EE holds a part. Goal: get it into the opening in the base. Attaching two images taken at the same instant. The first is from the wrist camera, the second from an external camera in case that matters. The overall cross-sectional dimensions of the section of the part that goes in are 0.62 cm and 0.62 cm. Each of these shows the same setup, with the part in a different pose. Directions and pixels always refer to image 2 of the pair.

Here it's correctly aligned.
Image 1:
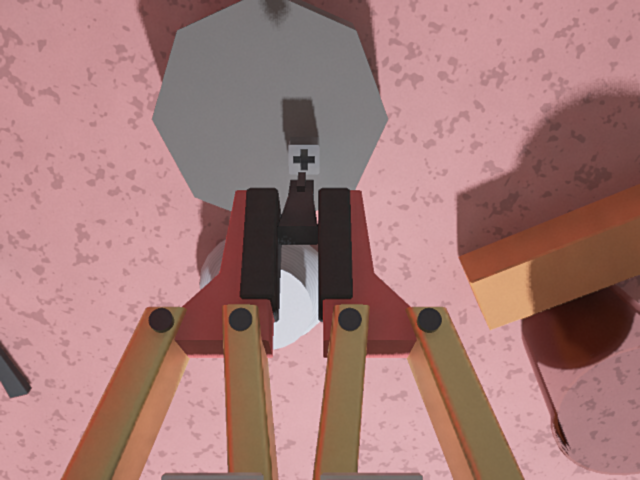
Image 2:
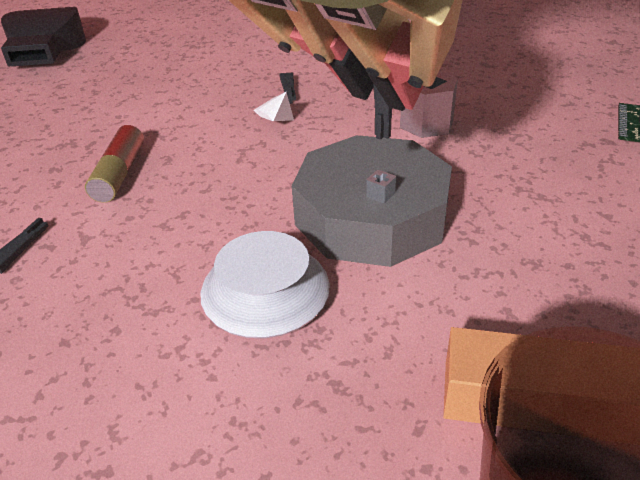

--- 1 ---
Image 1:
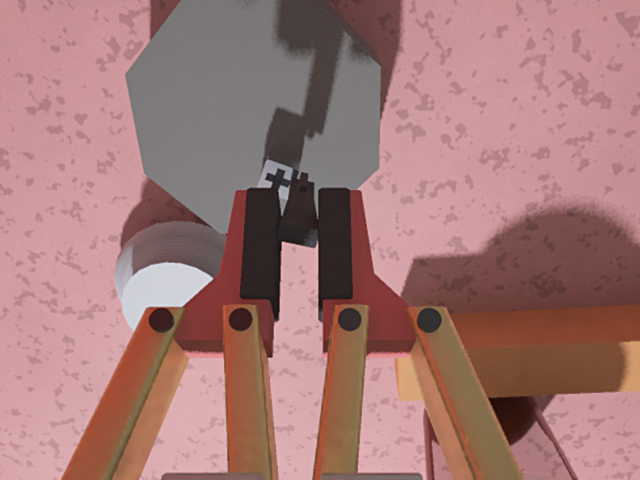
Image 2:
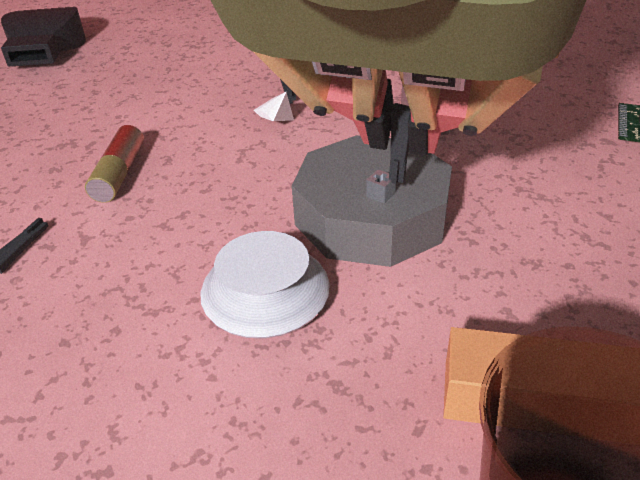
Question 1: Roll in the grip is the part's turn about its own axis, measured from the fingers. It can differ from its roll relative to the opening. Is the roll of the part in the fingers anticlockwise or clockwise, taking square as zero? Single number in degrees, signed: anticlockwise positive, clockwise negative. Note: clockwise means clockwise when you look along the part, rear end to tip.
-13
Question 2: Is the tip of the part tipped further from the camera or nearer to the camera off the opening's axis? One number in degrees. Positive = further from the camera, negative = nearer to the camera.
-2
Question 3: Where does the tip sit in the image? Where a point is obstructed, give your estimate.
(396, 180)
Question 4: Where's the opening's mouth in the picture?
(381, 177)
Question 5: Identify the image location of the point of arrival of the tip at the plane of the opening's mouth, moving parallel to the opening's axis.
(396, 180)
